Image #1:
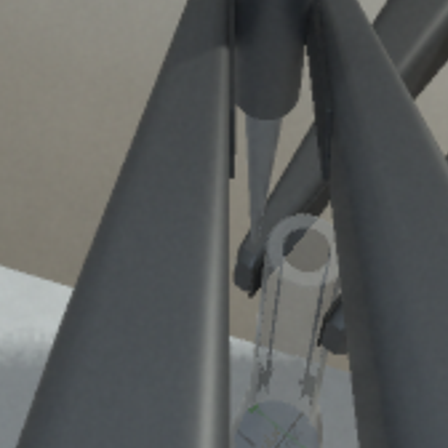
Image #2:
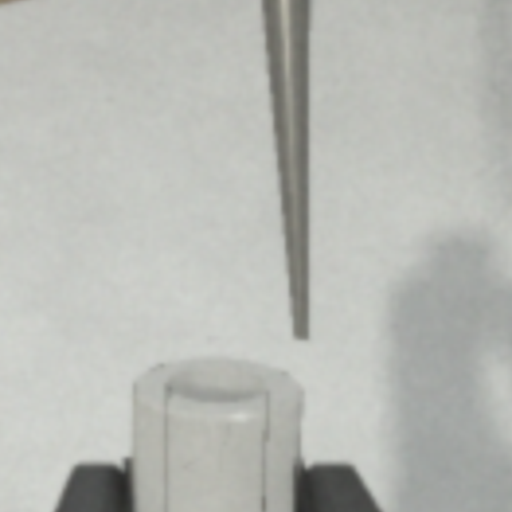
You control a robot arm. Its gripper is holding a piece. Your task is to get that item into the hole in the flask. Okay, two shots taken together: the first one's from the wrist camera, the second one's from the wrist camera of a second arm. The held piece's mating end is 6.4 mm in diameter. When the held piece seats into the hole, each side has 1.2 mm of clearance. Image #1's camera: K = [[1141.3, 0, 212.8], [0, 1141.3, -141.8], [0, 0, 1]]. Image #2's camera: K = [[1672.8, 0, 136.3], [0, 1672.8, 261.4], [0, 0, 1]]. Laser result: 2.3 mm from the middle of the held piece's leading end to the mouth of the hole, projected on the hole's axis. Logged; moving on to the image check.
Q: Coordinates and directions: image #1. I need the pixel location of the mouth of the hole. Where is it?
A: (306, 249)
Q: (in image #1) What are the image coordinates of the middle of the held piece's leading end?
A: (254, 241)
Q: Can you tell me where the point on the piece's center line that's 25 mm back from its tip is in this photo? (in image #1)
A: (259, 179)
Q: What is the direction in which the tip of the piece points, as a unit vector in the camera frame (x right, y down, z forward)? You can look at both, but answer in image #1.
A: [0.00, 0.66, 0.75]
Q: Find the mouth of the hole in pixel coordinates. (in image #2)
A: (217, 384)
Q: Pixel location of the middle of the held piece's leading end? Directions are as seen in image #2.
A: (301, 339)
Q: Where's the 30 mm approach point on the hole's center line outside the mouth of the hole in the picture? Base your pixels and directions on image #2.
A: (224, 41)
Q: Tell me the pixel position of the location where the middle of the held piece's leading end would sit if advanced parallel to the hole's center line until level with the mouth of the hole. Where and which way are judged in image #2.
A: (300, 363)
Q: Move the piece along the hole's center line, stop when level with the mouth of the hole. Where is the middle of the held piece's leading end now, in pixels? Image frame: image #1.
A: (254, 248)
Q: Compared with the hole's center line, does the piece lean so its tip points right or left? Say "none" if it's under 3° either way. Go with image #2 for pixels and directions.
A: Right
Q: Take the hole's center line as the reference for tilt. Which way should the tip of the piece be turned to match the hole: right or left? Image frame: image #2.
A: Left
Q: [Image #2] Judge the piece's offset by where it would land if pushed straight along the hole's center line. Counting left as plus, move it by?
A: 7.3 mm
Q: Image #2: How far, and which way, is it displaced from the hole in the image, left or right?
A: 7.3 mm right
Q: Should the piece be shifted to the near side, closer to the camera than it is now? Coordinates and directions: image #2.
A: Yes
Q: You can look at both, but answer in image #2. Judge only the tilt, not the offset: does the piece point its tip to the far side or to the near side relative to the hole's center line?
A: Near side
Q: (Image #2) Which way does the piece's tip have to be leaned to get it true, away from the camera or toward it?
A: Away
